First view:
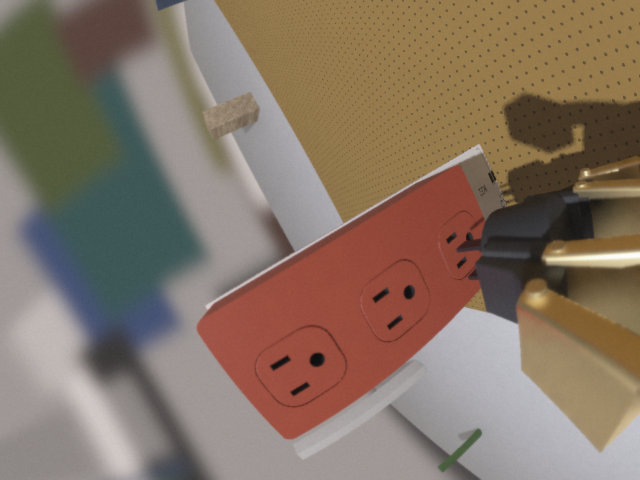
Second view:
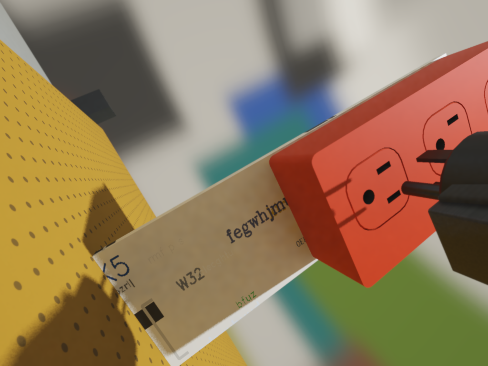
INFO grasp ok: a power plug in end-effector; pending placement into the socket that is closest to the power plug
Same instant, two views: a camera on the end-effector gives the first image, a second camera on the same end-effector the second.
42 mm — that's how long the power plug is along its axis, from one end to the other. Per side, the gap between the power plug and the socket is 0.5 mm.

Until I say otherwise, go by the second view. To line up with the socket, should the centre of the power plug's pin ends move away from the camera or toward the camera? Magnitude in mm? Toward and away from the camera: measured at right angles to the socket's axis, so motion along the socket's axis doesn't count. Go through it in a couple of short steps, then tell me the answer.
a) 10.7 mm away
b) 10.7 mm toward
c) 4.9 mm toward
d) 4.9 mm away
The second view: leading end at (416, 179), socket at (379, 189)
The first view: leading end at (472, 253), socket at (463, 244)
Let g be the gap along the axis, d the offset away from the second view's camera, and s the offset downward in the second view
s ≈ -4.7 mm
In the second view it looks 10.6 mm out along the axis: 0.75 g + 0.66 d + 0.02 s = 10.6
In the first view it looks 3.9 mm out along the axis: 0.75 g - 0.66 d + 0.07 s = 3.9
Solving: g = 9.9 mm, d = 4.9 mm
Final answer: c
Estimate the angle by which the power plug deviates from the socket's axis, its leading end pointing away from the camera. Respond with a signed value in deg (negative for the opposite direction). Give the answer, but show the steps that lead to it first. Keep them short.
Leading end at (416, 179)
10 mm back along its center line: (448, 182)
If it were straight, that would be at (447, 181)
The difference has a component of 0.6 px away from the camera
At about 2.12 px/mm, that's 0.6 / 2.12 = 0.3 mm
Its back end leans asin(0.3 / 10) = 2° that way, so its leading end points toward the camera
Final answer: -2
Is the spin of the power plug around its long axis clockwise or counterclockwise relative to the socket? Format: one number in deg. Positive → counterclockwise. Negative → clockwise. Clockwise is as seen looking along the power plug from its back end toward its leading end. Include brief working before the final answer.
Across its leading end, its midline runs from (411, 160) to (420, 196)
Matched to the socket, that would run from (411, 160) to (420, 196)
So it's rolled about 0°
Final answer: 0
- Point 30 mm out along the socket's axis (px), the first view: (518, 239)
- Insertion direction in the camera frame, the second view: [-0.34, -0.07, 0.94]
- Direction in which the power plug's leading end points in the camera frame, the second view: [-0.37, -0.12, 0.92]
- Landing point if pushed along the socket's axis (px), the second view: (390, 177)
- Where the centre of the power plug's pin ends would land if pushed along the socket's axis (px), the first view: (456, 254)
